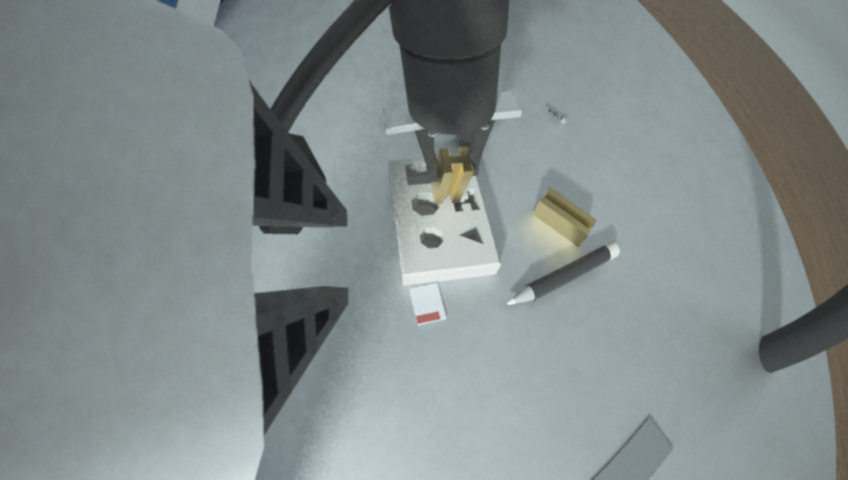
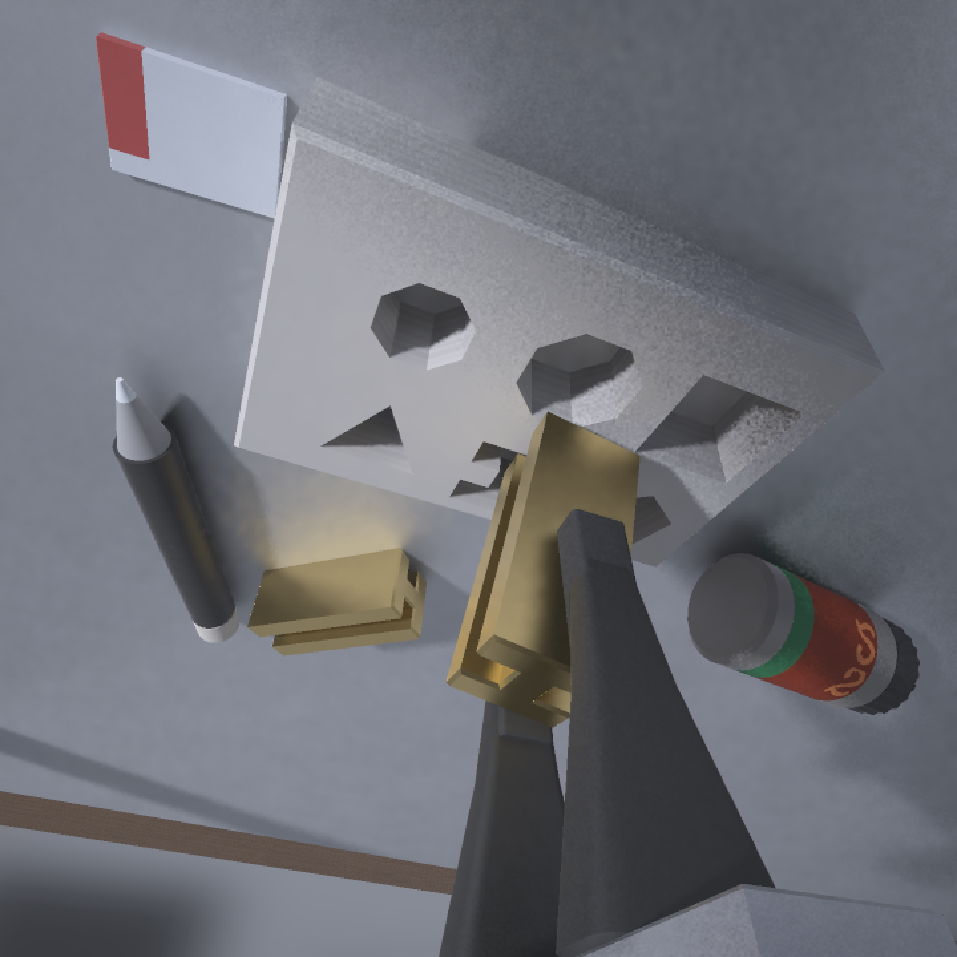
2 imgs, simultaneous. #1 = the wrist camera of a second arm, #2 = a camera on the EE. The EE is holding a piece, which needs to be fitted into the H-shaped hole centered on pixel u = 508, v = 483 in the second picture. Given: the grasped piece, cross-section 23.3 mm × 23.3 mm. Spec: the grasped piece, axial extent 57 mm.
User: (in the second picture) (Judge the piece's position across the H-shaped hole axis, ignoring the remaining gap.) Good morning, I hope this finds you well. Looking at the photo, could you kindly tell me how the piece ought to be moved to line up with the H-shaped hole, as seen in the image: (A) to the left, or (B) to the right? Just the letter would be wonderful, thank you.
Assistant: A

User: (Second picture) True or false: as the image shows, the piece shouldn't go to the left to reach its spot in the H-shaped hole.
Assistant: False

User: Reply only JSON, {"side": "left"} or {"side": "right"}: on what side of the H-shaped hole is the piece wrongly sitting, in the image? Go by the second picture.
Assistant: {"side": "right"}

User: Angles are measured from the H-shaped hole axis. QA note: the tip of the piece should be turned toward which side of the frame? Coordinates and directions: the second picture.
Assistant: Left

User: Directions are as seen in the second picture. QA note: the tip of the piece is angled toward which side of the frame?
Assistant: Right

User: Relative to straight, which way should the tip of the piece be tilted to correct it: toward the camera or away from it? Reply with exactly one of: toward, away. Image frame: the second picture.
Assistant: toward

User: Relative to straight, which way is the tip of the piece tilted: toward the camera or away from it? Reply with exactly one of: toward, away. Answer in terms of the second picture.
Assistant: away

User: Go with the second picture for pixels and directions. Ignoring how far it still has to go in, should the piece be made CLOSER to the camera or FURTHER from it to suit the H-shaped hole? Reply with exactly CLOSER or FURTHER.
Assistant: FURTHER

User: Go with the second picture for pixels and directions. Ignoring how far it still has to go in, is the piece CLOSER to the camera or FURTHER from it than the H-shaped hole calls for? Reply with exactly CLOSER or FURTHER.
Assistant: CLOSER
